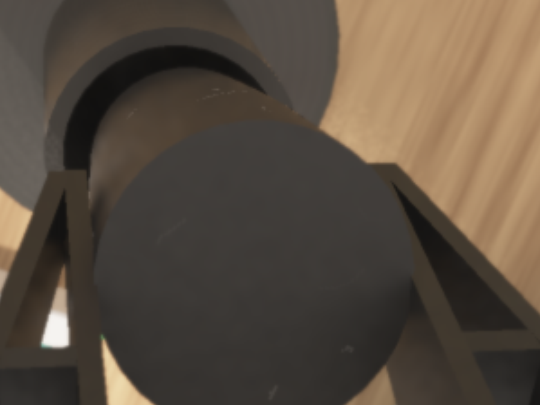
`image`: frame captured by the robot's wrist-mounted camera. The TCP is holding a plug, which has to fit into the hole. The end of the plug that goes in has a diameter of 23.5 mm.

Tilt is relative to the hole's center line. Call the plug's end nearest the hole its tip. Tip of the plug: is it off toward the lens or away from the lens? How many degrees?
Away from the lens, 5°

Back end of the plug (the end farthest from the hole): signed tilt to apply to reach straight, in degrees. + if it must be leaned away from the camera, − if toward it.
5°

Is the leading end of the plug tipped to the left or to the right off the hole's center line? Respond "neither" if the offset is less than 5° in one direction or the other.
neither

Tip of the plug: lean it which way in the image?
Right

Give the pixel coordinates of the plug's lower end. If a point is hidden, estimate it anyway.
[185, 161]

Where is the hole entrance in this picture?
[173, 152]

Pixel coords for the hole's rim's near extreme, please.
[139, 50]

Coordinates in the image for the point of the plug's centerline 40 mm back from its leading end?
[251, 273]

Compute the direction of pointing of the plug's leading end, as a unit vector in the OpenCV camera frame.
[-0.09, -0.09, 0.99]

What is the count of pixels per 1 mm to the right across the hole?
9.1

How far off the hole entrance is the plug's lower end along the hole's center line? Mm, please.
2.8 mm

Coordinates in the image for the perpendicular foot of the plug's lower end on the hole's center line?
[175, 160]
